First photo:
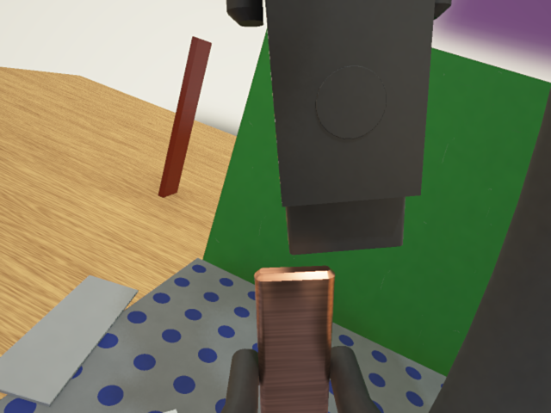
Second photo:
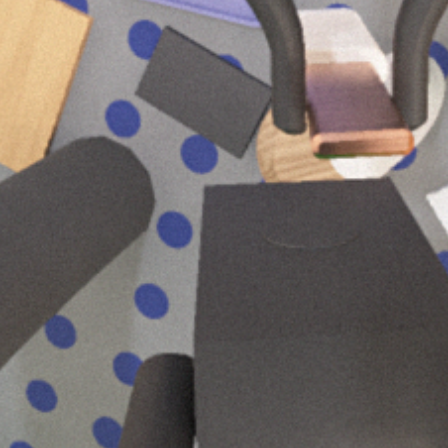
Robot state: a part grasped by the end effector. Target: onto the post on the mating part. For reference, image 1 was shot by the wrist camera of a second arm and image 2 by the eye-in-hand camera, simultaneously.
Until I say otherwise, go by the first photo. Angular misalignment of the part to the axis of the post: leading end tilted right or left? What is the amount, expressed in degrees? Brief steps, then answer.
Leading end at (341, 238)
50 mm back along its center line: (338, 21)
If it were straight, that would be at (353, 20)
The difference has a component of 16.1 px left
At about 4.96 px/mm, that's 16.1 / 4.96 = 3.2 mm
Its tail end leans asin(3.2 / 50) = 4° that way, so its leading end points right
Answer: 4° right

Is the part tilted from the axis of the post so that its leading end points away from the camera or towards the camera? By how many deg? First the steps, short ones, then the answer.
Leading end at (341, 238)
50 mm back along its center line: (338, 21)
If it were straight, that would be at (353, 20)
The difference has a component of 0.3 px towards the camera
At about 0.48 px/mm, that's 0.3 / 0.48 = 0.6 mm
Its tail end leans asin(0.6 / 50) = 1° that way, so its leading end points away from the camera
Answer: 1° away

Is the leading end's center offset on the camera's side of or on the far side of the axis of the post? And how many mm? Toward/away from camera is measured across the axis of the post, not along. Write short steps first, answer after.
The first photo: leading end at (341, 238), post at (294, 269)
The second photo: leading end at (291, 220), post at (363, 146)
Let g be the gap along the axis, d the offset away from the first photo's camera, and s the offset to the right in the first photo
s ≈ 10.9 mm
In the first photo it looks 8.1 mm out along the axis: 0.85 g + 0.53 d - 0.04 s = 8.1
In the second photo it looks 8.3 mm out along the axis: 0.3 g + 0.86 d - 0.41 s = 8.3
Solving: g = 1.0 mm, d = 14.5 mm
Answer: 14.5 mm to the far side

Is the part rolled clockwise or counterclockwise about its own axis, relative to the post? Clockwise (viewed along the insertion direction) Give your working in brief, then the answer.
Across its leading end, its midline runs from (288, 242) to (394, 233)
Matched to the post, that would run from (288, 243) to (394, 232)
So it's rolled about 2° clockwise
Answer: Clockwise

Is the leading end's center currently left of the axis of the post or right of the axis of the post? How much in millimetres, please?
10.9 mm right

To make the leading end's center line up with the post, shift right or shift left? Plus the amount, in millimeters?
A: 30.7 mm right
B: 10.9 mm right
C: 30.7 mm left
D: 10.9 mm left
D
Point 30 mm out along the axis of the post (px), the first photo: (295, 136)
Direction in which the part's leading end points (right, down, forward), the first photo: [0.08, 0.92, 0.38]
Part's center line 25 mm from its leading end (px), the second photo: (305, 284)
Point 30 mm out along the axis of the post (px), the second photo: (384, 208)
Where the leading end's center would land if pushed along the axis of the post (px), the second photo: (291, 218)
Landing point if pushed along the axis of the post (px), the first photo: (341, 241)
